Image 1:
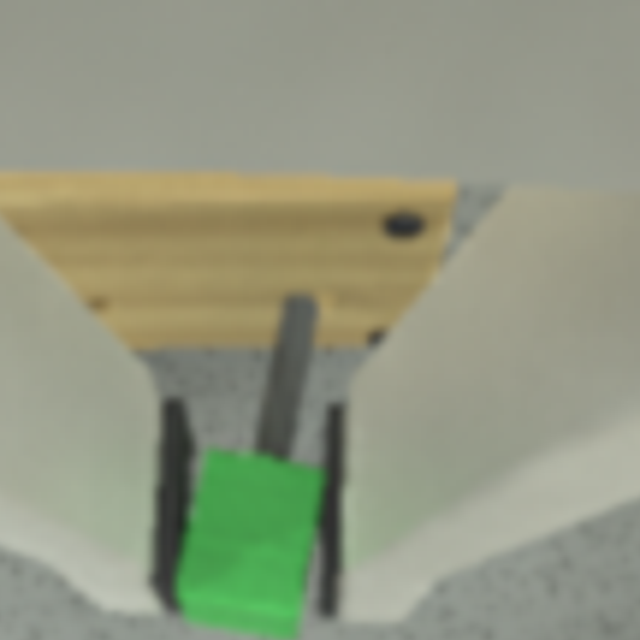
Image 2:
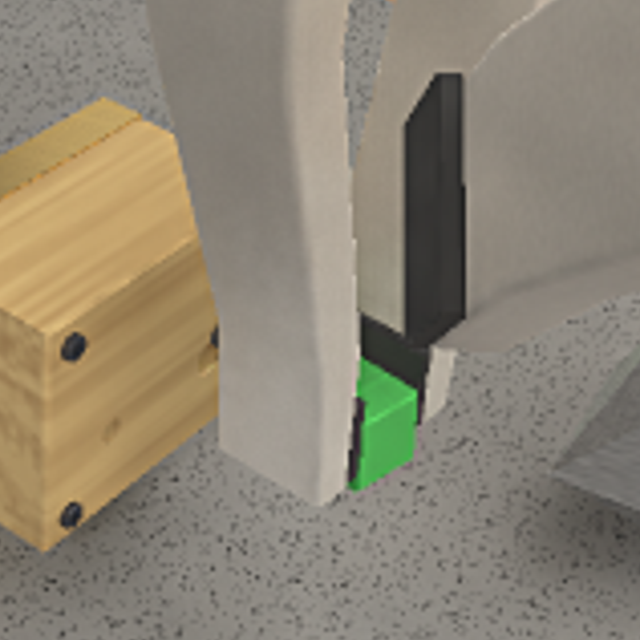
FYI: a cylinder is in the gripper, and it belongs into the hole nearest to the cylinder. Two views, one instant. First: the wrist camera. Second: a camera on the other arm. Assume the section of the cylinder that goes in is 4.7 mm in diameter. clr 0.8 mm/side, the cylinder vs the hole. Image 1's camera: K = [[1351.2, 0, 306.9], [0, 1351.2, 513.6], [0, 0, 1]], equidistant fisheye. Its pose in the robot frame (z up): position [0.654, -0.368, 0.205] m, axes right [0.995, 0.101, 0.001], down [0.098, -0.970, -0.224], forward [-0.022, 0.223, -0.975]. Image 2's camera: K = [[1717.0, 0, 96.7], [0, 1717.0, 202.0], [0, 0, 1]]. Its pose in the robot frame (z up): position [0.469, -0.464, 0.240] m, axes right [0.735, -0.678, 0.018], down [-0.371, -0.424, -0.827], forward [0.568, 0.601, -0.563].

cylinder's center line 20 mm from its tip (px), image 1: (272, 450)
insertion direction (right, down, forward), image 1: [0.00, -0.97, 0.22]
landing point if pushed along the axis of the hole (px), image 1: (302, 281)
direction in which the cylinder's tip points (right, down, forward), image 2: [-0.62, -0.38, 0.69]
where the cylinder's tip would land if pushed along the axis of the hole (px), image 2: (207, 327)
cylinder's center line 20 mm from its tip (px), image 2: (298, 385)
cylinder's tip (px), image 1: (302, 300)
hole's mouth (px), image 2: (209, 356)
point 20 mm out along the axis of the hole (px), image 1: (313, 453)
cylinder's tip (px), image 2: (219, 333)
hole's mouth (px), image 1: (312, 303)
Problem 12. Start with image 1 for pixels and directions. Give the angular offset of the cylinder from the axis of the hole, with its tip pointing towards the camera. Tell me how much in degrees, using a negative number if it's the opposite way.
-5
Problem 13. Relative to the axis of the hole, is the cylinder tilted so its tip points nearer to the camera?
no
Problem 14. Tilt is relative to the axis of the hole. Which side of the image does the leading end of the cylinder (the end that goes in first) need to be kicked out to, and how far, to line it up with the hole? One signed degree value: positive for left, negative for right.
10°
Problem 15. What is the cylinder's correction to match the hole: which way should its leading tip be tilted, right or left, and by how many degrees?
Left, 10 degrees
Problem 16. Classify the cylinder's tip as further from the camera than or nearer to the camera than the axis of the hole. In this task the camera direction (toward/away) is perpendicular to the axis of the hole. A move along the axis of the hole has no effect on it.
nearer
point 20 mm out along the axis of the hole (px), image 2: (300, 406)
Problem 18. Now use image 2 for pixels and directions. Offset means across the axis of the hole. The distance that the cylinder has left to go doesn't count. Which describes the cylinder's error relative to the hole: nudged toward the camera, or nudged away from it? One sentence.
It's nudged toward the camera.
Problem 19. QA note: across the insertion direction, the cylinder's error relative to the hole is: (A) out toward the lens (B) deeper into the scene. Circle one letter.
A
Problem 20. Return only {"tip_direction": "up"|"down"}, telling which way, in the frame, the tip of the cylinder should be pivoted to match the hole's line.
{"tip_direction": "down"}
